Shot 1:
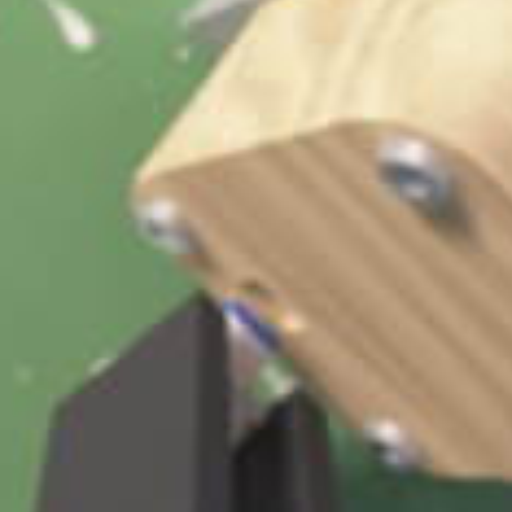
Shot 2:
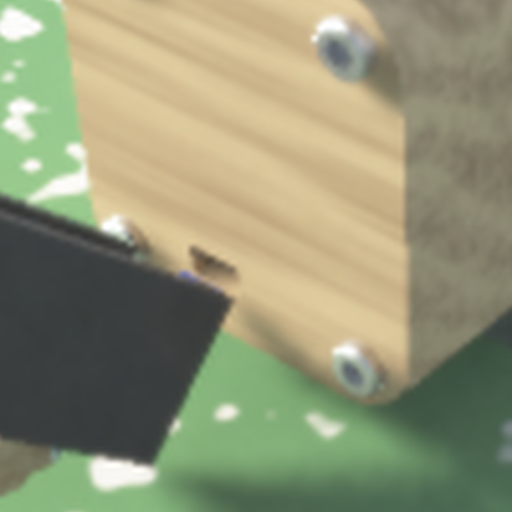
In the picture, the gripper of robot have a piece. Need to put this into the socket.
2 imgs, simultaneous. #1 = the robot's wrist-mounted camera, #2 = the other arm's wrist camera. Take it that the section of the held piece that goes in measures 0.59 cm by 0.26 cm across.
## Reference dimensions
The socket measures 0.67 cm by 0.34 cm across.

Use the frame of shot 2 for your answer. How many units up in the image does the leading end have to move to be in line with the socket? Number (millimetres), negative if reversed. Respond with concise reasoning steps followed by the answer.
Leading end at x=204, y=290, socket at x=215, y=270
Gap along the axis ≈ 1.7 mm
Pushed straight in, it lands at x=217, y=282
Its miss has a component of 11.5 px down in the image
Scale that way ≈ 10.15 px/mm
Offset = 11.5 / 10.15 = 1.1 mm
So: 1.1
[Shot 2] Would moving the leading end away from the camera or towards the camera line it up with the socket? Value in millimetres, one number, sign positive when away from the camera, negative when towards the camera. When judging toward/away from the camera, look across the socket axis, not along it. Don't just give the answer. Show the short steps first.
Shot 2: leading end at x=204, y=290, socket at x=215, y=270
Shot 1: leading end at x=253, y=321, socket at x=271, y=305
Let g be the gap along the axis, d the offset away from shot 2's camera, and s the offset downward in shot 2
s ≈ 1.1 mm
In shot 2 it looks 2.0 mm out along the axis: 0.85 g + 0.53 d = 2.0
In shot 1 it looks -0.6 mm across the axis (right is positive): -0.94 d + 0.35 s = -0.6
Solving: g = 1.7 mm, d = 1.0 mm
So: -1.0
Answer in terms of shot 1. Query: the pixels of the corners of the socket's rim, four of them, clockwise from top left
x=237, y=282, x=257, y=279, x=307, y=328, x=285, y=330
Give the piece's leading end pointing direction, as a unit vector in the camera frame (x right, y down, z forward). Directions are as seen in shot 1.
[0.52, -0.66, 0.54]
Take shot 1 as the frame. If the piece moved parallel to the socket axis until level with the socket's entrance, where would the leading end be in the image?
x=263, y=306
